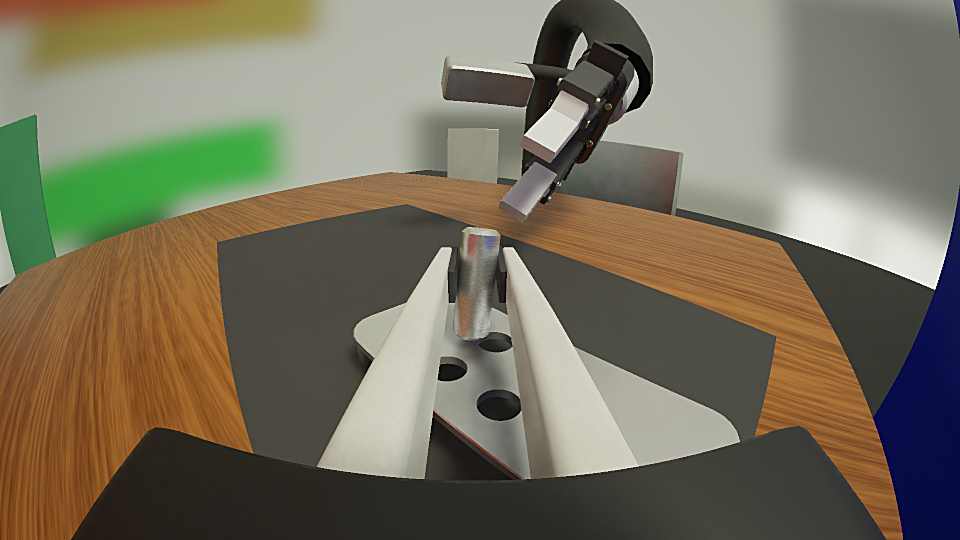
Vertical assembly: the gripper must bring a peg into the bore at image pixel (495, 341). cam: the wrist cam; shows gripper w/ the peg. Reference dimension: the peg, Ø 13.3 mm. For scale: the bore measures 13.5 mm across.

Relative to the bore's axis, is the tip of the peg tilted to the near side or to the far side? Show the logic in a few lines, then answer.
Tip at (470,334)
30 mm back along its center line: (479,253)
If it were straight, that would be at (471,257)
The difference has a component of 6.1 px to the far side
At about 1.03 px/mm, that's 6.1 / 1.03 = 5.9 mm
Its upper end leans asin(5.9 / 30) = 11° that way, so its tip points to the near side
Answer: Near side
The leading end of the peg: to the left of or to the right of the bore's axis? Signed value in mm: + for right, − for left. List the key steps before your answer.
Tip at (470,334), bore at (495,341)
Gap along the axis ≈ 3.1 mm
Pushed straight in, it lands at (469,341)
Its miss has a component of 25.6 px left
Scale that way ≈ 2.71 px/mm
Offset = 25.6 / 2.71 = 9.4 mm
Answer: -9.4
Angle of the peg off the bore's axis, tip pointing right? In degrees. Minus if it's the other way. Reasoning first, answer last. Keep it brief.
Tip at (470,334)
30 mm back along its center line: (479,253)
If it were straight, that would be at (471,257)
The difference has a component of 6.9 px right
At about 2.98 px/mm, that's 6.9 / 2.98 = 2.3 mm
Its upper end leans asin(2.3 / 30) = 4° that way, so its tip points left
Answer: -4
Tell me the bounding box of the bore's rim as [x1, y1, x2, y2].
[477, 332, 513, 352]
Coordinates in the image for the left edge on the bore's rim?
(477,341)
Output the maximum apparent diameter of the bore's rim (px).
36
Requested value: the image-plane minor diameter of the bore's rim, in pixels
20
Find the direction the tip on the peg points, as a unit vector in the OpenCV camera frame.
[-0.11, 0.98, 0.19]
